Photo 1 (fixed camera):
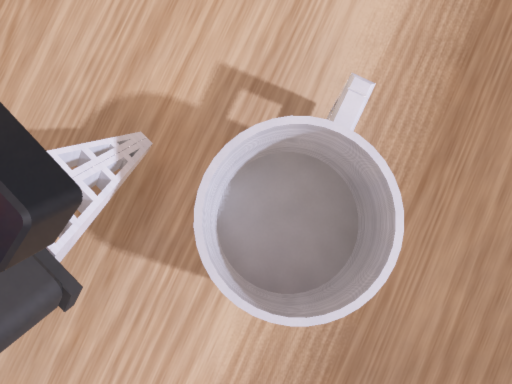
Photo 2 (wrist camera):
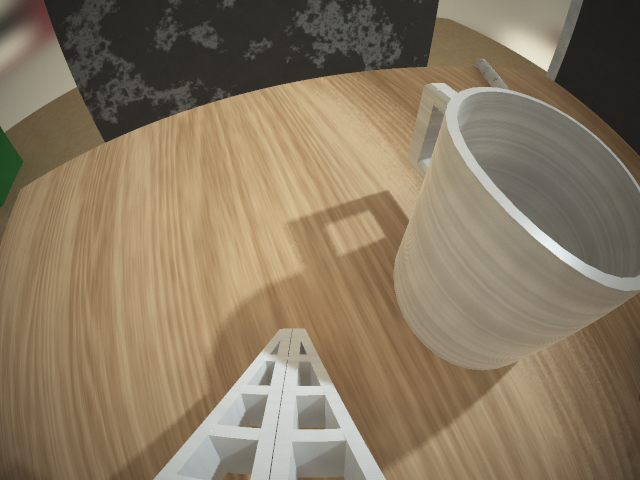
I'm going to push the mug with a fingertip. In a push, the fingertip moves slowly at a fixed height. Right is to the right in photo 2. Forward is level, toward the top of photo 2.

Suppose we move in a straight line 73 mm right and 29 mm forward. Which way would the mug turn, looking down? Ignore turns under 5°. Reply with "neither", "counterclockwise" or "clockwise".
neither
